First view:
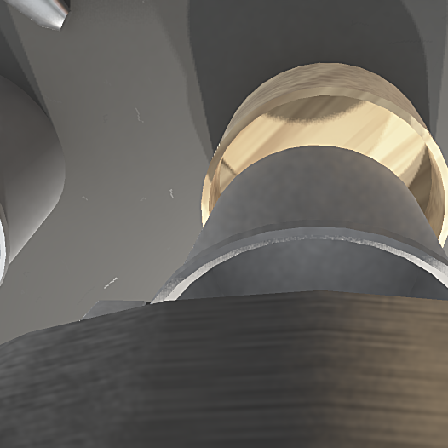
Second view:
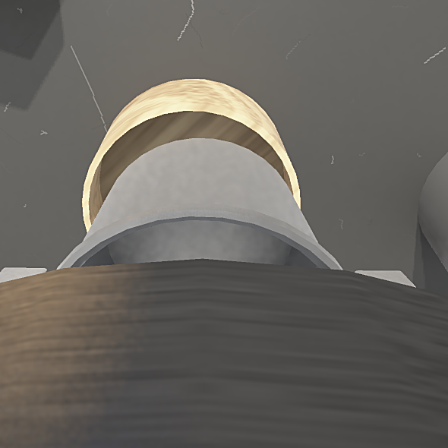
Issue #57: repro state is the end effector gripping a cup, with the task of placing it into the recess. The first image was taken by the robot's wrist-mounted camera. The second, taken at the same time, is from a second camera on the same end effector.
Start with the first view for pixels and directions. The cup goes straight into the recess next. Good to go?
Yes. It's lined up and straight, so push it straight in.
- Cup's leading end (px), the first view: [315, 254]
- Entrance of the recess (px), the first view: [325, 217]
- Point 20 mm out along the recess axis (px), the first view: [326, 259]
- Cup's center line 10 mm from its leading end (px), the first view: [315, 279]
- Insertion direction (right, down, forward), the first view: [0.05, -0.53, 0.84]
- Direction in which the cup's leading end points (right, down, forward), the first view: [0.05, -0.54, 0.84]
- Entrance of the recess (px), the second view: [190, 214]
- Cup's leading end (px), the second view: [198, 234]
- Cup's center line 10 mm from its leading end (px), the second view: [198, 256]
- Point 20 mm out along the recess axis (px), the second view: [188, 253]
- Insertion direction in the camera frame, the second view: [0.05, -0.53, 0.85]
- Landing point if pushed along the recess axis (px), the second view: [198, 207]
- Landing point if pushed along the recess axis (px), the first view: [315, 225]
